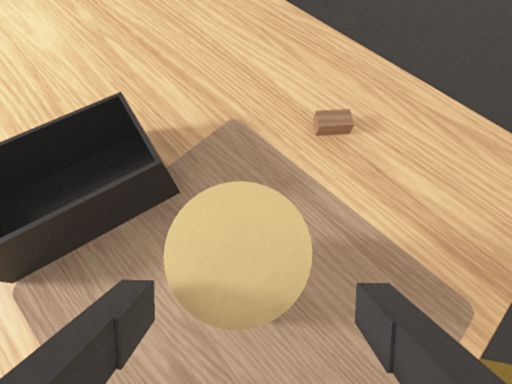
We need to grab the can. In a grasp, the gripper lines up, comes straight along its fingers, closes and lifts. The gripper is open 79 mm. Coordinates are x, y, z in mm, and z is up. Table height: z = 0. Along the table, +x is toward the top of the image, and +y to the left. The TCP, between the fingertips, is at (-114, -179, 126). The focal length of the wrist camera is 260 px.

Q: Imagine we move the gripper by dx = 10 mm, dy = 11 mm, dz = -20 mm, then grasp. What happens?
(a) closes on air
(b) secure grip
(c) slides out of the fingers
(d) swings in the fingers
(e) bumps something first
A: b

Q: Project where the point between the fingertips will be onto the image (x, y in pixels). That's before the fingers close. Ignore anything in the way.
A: (232, 279)

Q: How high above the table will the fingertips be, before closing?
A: 106 mm
